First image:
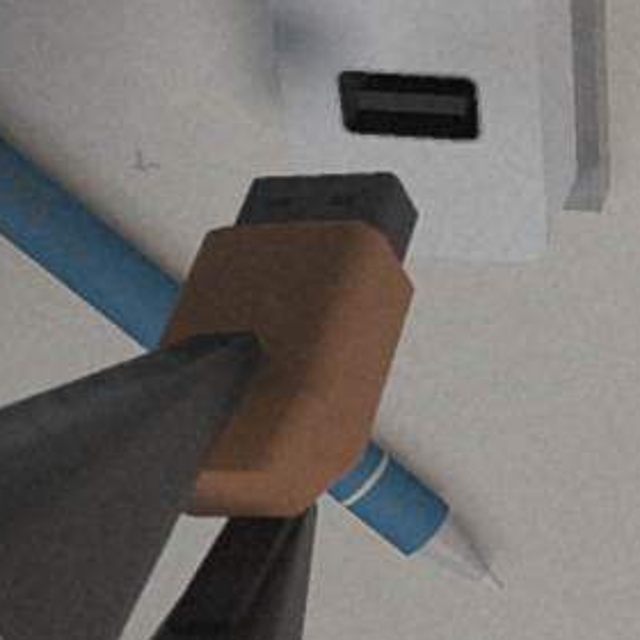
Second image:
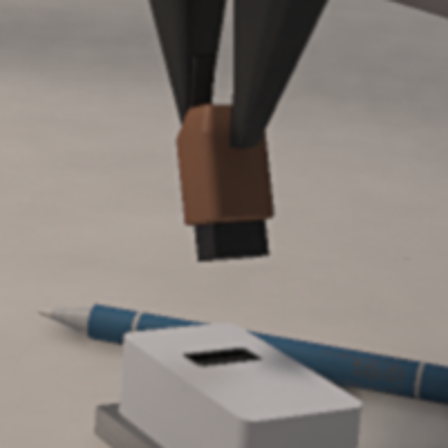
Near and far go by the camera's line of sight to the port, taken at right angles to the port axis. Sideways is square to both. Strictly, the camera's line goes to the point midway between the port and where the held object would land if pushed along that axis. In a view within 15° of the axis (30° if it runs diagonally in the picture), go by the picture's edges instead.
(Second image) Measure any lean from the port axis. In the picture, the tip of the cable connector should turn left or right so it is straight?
left

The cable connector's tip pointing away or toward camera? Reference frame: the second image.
toward

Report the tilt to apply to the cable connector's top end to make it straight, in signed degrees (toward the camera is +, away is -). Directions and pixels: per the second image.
+18°

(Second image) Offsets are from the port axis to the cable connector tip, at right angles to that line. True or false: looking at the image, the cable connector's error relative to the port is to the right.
True
